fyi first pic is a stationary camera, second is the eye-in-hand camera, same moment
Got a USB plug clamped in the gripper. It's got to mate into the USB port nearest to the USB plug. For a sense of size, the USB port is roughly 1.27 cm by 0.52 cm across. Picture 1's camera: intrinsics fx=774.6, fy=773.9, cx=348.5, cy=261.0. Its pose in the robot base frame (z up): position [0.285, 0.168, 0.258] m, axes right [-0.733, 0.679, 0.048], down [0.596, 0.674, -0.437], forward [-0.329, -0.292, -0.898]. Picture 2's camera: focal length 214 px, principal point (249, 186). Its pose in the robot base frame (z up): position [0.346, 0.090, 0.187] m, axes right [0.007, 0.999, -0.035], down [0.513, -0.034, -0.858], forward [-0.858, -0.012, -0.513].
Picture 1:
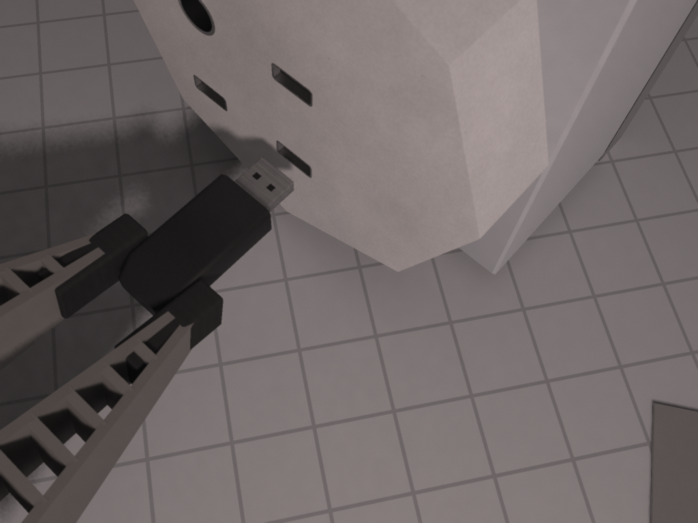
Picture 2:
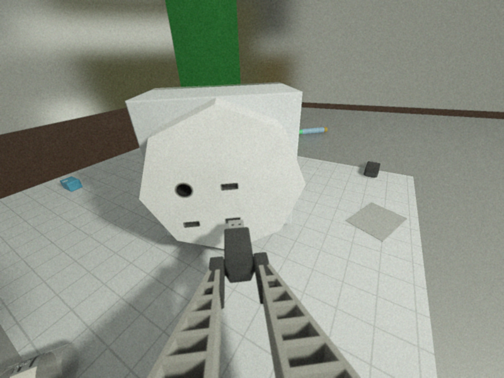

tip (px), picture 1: (278, 173)
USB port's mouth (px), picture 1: (294, 159)
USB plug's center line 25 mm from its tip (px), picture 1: (212, 231)
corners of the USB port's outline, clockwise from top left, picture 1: (277, 141), (310, 167), (310, 176), (278, 151)
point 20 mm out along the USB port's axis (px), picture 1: (244, 203)
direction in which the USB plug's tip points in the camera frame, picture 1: [0.66, -0.66, 0.36]
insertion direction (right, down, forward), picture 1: [0.66, -0.66, 0.36]
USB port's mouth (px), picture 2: (232, 220)
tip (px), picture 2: (236, 222)
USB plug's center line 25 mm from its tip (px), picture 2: (237, 245)
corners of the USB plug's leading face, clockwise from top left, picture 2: (228, 220), (243, 219), (243, 223), (228, 224)
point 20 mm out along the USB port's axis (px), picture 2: (233, 237)
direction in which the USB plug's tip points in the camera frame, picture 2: [-0.10, -0.51, 0.86]
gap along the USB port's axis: 8.8 mm
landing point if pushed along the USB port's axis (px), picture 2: (235, 215)
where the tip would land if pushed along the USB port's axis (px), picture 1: (300, 153)
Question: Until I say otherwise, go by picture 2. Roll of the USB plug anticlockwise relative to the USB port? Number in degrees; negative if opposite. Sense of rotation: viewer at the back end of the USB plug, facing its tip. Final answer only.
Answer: -1
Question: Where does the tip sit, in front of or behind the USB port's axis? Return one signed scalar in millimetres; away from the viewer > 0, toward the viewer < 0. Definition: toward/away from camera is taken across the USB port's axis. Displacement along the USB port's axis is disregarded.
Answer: -5.4
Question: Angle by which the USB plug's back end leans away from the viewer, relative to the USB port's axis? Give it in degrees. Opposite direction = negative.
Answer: 0
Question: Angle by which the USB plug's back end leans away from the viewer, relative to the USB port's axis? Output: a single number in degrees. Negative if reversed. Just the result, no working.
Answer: 0
